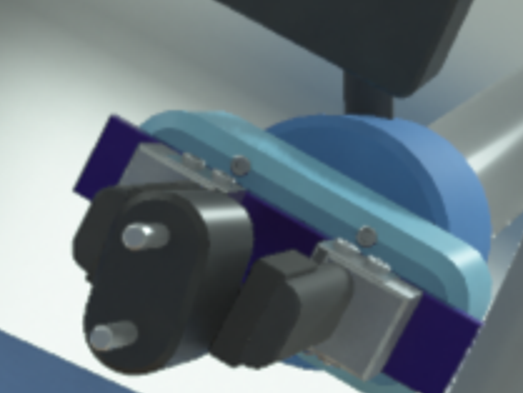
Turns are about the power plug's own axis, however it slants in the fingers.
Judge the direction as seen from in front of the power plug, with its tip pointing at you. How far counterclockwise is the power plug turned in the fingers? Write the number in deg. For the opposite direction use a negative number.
10
